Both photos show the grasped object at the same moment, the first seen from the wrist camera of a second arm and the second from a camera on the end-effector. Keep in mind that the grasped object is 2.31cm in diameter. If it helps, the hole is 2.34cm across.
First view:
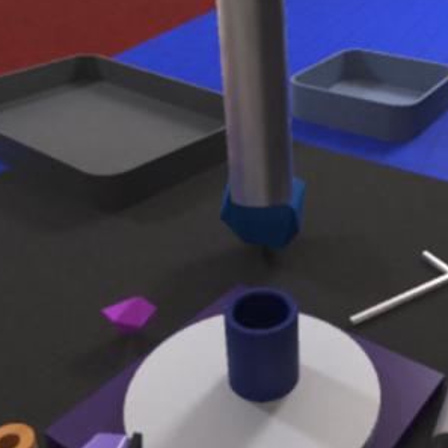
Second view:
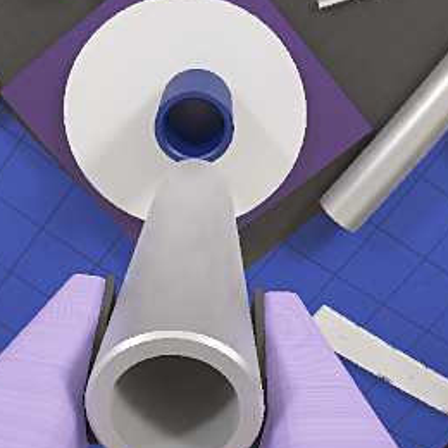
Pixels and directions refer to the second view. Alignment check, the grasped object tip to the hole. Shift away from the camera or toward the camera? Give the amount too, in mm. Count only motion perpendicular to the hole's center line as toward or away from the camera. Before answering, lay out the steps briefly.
The second view: leading end at (194, 195), hole at (194, 129)
The first view: leading end at (263, 196), hole at (261, 309)
Let g be the gap along the axis, d the offset away from the second view's camera, and s the offset to the right in the second view
s ≈ 2.1 mm
In the second view it looks 20.4 mm out along the axis: 0.32 g + 0.95 d - 0.01 s = 20.4
In the first view it looks 40.7 mm out along the axis: 0.78 g - 0.62 d + 0.05 s = 40.7
Solving: g = 54.5 mm, d = 3.1 mm
Answer: toward, 3.1 mm
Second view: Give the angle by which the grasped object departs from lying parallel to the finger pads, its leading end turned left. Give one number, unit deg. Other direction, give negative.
0
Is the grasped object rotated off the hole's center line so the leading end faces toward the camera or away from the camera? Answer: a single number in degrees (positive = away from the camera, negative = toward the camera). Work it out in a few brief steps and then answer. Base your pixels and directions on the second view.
If it were straight, the grasped object would be seen about 24° from end-on
It's seen about 13° from end-on
Its tail end leans 24 - 13 = 11° toward the camera, so its leading end points away from the camera
Answer: 11
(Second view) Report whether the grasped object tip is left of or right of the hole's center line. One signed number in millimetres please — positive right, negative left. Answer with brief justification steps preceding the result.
Leading end at (194, 195), hole at (194, 129)
Gap along the axis ≈ 54.5 mm
Pushed straight in, it lands at (198, 138)
Its miss has a component of 5.6 px right
Scale that way ≈ 2.62 px/mm
Offset = 5.6 / 2.62 = 2.1 mm
Answer: 2.1
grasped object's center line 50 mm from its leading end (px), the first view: (254, 59)
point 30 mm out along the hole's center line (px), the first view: (258, 247)
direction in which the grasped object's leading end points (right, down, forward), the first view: [0.03, 0.96, 0.28]
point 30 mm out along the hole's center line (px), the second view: (191, 156)
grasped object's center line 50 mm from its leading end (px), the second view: (189, 239)
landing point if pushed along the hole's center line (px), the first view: (267, 314)
